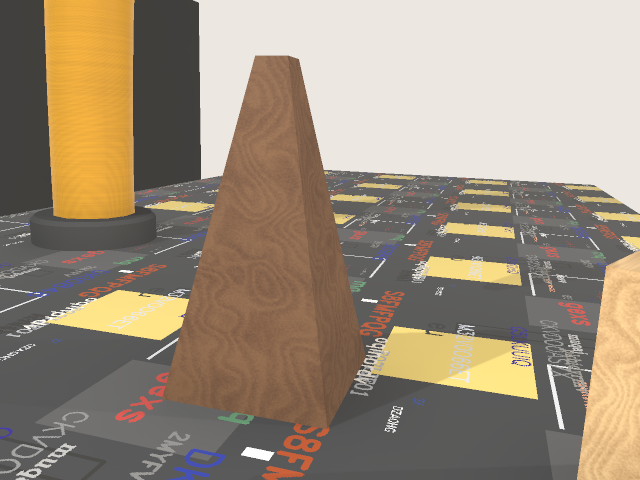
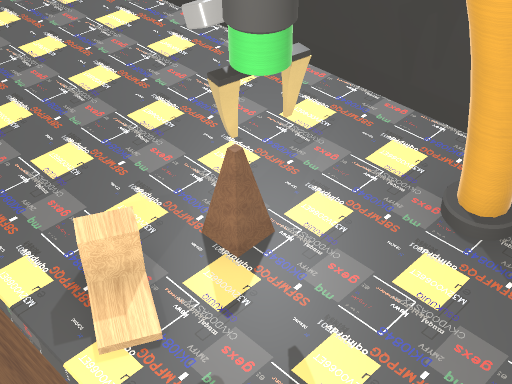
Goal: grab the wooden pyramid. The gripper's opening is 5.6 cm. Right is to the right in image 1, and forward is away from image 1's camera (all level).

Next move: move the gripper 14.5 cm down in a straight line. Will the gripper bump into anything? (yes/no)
yes
